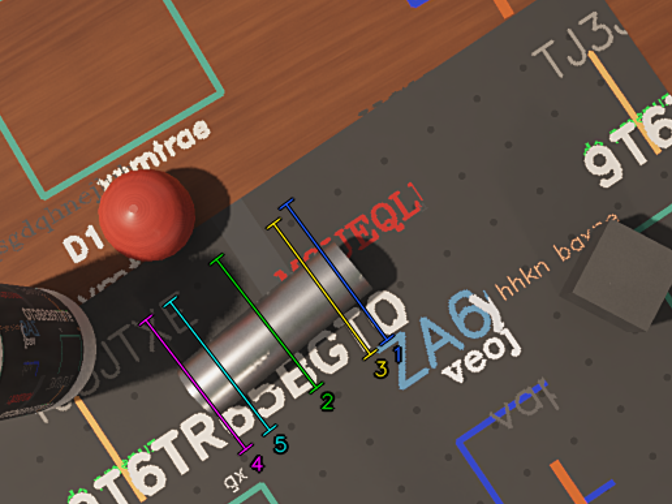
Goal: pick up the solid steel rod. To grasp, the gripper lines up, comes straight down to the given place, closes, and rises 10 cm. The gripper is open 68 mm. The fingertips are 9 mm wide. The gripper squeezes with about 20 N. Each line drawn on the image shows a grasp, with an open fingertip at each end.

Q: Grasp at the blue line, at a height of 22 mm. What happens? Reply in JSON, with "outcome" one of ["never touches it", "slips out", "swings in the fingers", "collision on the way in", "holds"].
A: {"outcome": "slips out"}
